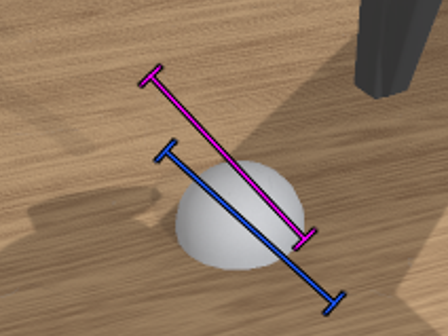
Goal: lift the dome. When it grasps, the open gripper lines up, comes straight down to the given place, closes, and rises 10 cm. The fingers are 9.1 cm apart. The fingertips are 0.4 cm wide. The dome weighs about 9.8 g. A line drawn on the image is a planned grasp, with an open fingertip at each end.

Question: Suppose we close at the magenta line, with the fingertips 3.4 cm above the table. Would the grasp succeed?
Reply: No
